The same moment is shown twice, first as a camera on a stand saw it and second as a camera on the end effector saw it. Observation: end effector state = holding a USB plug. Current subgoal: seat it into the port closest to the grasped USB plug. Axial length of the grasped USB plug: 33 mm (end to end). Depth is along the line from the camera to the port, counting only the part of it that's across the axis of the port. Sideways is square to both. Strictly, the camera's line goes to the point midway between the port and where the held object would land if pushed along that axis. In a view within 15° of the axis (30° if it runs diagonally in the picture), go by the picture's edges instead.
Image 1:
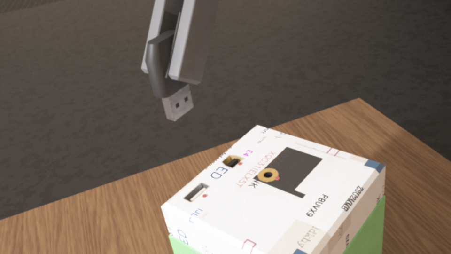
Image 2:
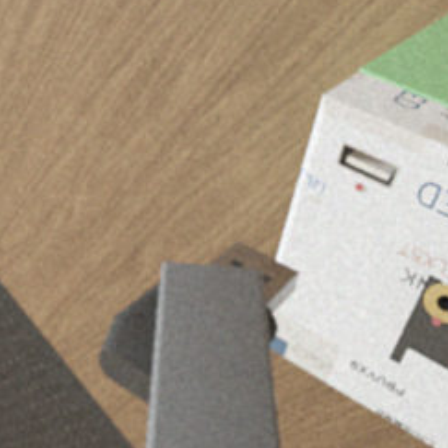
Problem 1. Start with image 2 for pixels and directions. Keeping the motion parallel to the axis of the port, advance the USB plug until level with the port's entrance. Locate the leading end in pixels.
(370, 172)
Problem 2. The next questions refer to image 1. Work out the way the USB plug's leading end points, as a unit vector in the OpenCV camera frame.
[0.15, 0.83, 0.54]
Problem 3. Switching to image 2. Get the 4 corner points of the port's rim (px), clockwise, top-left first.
(344, 143), (398, 167), (390, 187), (337, 163)
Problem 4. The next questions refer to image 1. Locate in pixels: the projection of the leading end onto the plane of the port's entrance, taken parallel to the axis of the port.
(199, 191)
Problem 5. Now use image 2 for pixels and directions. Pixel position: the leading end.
(266, 265)
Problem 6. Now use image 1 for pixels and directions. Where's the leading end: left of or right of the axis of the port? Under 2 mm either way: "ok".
ok
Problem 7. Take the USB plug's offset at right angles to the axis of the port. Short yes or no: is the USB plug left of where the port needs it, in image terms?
No
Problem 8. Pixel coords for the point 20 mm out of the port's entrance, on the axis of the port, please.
(187, 158)
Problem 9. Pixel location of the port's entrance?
(196, 192)
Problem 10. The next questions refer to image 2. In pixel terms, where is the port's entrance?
(367, 165)
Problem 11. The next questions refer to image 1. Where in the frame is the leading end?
(180, 113)
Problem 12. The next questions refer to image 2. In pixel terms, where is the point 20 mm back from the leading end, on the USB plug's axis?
(195, 329)
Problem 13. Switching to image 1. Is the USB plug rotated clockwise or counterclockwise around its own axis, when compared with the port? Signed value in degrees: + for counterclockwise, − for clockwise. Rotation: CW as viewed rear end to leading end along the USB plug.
+2.5
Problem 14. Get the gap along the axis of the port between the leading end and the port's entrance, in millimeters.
43
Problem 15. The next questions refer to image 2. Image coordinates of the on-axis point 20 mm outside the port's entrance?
(323, 203)
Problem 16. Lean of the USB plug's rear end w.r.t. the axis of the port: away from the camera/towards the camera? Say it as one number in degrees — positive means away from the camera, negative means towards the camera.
0.0
